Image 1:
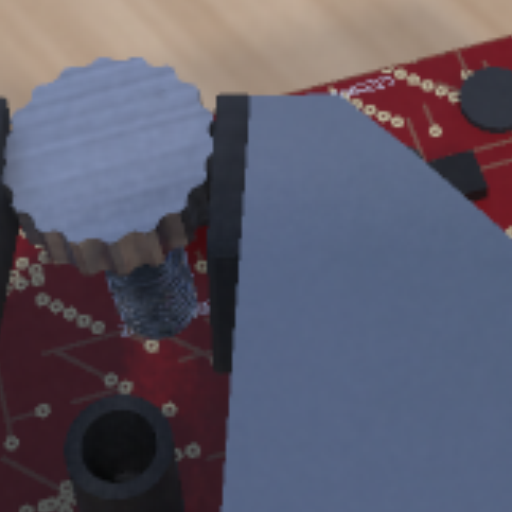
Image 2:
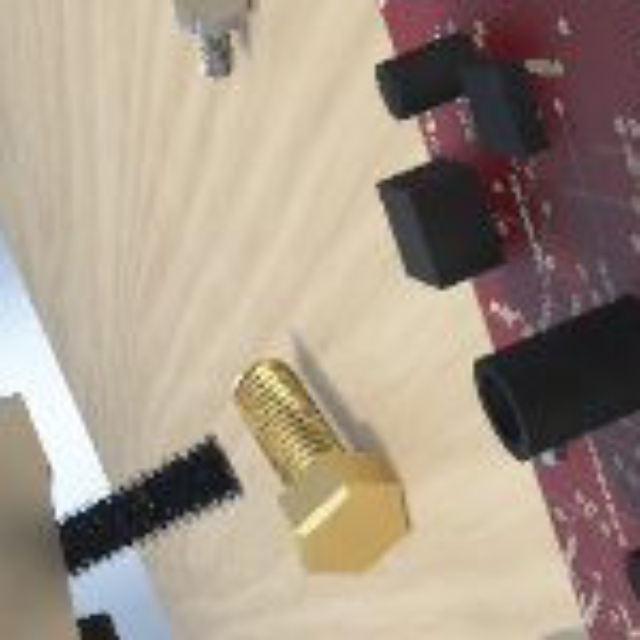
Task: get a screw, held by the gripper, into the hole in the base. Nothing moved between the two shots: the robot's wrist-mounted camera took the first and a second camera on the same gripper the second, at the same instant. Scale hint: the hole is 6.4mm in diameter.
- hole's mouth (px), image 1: x=118, y=446
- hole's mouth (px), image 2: x=500, y=410
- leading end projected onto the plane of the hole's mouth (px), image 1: x=180, y=435
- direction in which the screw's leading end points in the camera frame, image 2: [0.89, -0.45, 0.10]
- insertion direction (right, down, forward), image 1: [0.02, 0.66, 0.75]
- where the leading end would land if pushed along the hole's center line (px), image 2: x=484, y=354
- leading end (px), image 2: x=228, y=464
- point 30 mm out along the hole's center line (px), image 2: x=162, y=557
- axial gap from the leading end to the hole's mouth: 22.6 mm
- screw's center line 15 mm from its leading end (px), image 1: x=125, y=202
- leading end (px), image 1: x=159, y=305
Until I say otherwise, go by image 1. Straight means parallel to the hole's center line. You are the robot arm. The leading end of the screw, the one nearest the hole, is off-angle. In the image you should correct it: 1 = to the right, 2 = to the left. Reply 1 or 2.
2
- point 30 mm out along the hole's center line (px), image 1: x=79, y=267
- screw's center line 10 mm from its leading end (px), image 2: x=114, y=523
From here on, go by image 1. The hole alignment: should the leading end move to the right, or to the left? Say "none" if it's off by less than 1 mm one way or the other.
left
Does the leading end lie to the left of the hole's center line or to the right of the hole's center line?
right
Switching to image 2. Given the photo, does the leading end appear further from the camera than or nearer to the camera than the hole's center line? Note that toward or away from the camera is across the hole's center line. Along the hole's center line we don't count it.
nearer
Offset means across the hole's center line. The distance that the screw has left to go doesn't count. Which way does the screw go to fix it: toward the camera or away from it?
Away from the camera, 2.3 mm.
